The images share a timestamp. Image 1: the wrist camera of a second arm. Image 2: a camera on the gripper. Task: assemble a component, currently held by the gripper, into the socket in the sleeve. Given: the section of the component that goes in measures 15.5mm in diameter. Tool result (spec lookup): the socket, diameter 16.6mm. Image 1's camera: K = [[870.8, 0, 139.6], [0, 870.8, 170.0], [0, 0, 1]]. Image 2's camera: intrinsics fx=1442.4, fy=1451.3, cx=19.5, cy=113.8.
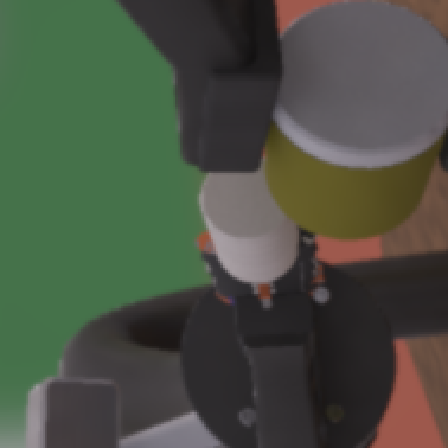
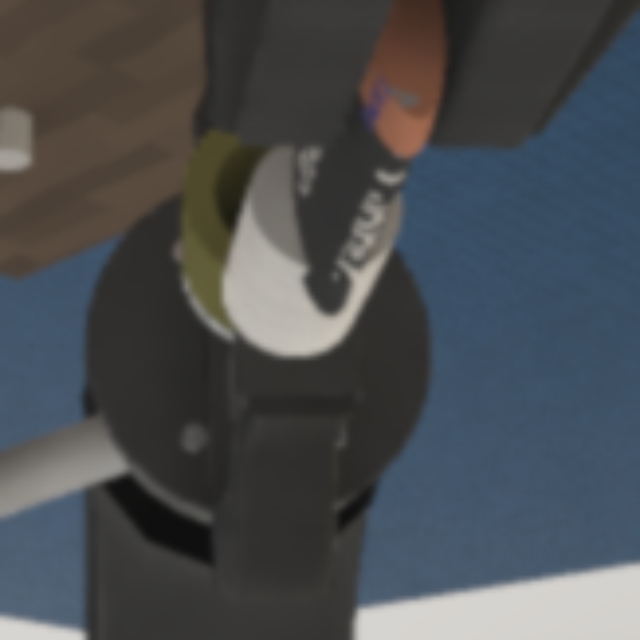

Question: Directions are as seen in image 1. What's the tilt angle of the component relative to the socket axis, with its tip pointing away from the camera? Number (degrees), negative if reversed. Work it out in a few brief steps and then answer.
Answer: Tip at (246, 196)
50 mm back along its center line: (265, 282)
If it were straight, that would be at (248, 304)
The difference has a component of 23.5 px further from the camera
At about 4.4 px/mm, that's 23.5 / 4.4 = 5.3 mm
Its back end leans asin(5.3 / 50) = 6° that way, so its tip points nearer to the camera
So: -6
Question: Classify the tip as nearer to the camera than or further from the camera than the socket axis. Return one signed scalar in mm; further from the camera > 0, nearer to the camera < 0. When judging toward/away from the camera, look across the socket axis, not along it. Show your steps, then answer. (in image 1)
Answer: Image 1: tip at (246, 196), socket at (344, 169)
Image 2: tip at (288, 295), socket at (281, 193)
Let g be the gap along the axis, d the offset away from image 1's camera, and s the offset to the right in image 1
s ≈ -14.9 mm
In image 1 it looks 7.0 mm out along the axis: 0.5 g - 0.86 d - 0.09 s = 7.0
In image 2 it looks -11.5 mm out along the axis: 0.39 g + 0.34 d + 0.86 s = -11.5
Solving: g = 6.0 mm, d = -3.1 mm
So: -3.1
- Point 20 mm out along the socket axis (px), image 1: (334, 224)
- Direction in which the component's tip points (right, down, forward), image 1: [-0.19, -0.40, -0.90]
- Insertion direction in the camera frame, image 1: [-0.11, -0.49, -0.87]
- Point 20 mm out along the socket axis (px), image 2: (292, 124)
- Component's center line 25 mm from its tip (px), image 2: (327, 196)
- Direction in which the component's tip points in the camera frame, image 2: [0.00, 0.51, 0.86]
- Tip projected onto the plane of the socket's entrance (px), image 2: (285, 311)
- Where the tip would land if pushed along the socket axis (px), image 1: (246, 178)
